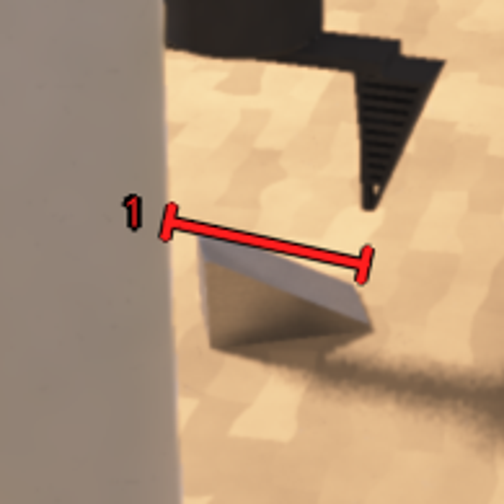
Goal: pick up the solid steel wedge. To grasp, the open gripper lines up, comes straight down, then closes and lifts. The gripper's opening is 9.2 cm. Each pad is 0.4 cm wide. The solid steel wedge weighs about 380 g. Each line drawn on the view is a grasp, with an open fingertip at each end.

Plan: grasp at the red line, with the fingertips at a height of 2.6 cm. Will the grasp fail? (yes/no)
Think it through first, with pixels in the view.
Open fingertips: (168, 221) and (364, 264)
Way in: clear.
Between the pads: nothing. They close 0.2 cm short of it.
Answer: yes
